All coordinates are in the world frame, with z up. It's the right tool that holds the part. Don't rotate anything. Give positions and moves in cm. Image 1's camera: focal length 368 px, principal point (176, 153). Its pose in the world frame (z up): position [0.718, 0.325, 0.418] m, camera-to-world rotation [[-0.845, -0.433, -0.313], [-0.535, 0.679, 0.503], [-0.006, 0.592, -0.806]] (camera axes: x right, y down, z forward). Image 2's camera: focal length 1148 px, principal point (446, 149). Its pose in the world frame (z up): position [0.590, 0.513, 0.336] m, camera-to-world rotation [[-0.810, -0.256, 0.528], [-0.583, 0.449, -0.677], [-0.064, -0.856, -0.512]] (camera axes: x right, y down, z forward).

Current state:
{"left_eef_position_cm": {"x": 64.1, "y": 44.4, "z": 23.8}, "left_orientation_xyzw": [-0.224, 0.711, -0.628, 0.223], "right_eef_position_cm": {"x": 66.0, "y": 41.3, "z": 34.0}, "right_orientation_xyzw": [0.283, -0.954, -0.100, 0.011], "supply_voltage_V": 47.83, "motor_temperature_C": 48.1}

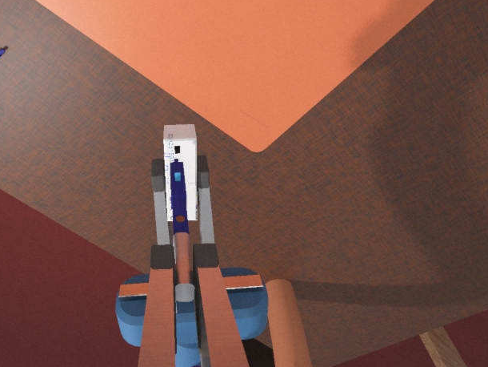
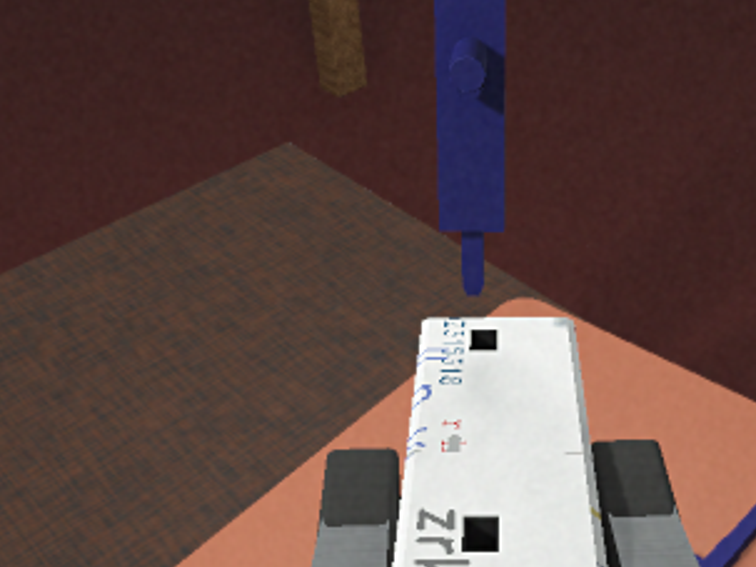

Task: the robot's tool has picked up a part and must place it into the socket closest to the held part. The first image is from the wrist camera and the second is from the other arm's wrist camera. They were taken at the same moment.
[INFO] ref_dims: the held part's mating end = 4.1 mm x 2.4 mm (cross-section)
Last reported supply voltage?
47.83 V
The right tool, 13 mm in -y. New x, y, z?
{"x": 66.0, "y": 40.0, "z": 34.0}
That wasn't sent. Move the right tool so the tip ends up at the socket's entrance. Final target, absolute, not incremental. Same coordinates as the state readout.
{"x": 66.0, "y": 41.1, "z": 33.2}
